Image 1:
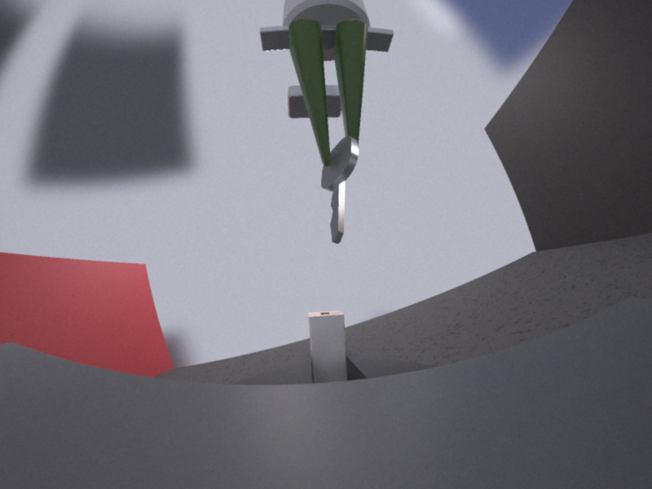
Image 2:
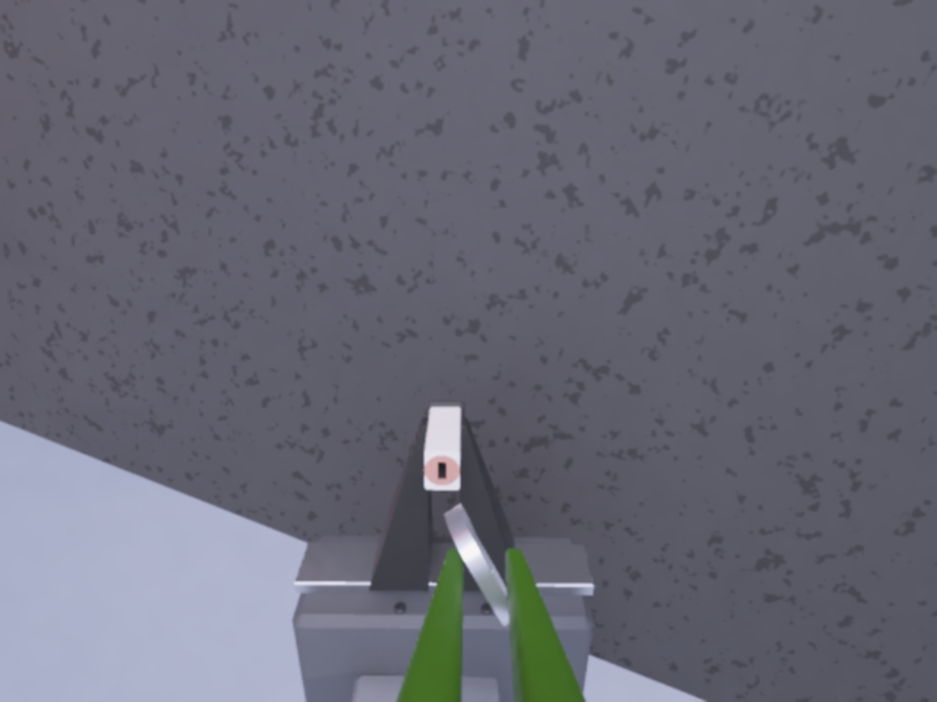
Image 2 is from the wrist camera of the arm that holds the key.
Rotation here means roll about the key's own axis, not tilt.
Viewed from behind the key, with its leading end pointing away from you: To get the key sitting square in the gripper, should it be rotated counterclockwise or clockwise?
Clockwise
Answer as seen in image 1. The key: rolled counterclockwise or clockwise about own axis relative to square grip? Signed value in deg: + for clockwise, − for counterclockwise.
30
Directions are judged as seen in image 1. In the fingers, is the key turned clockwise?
Yes
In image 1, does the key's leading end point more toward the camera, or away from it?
Toward
